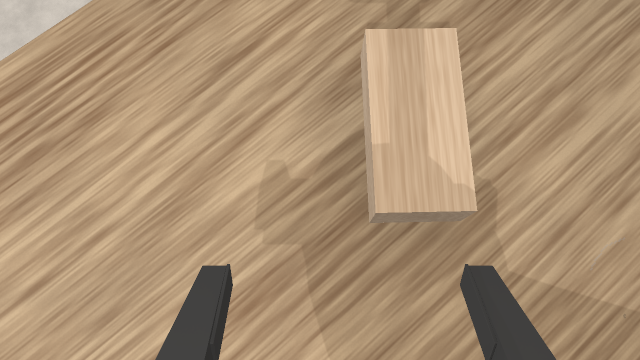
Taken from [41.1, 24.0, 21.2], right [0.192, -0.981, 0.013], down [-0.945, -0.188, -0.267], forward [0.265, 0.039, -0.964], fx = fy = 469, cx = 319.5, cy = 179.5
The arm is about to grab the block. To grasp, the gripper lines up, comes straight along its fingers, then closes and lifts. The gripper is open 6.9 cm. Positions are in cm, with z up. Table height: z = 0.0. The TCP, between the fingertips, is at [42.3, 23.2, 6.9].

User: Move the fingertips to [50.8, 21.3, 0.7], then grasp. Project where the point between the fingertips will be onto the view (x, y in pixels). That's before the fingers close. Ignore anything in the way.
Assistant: [410, 112]

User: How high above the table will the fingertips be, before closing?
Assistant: 0.7 cm

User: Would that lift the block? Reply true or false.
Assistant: true
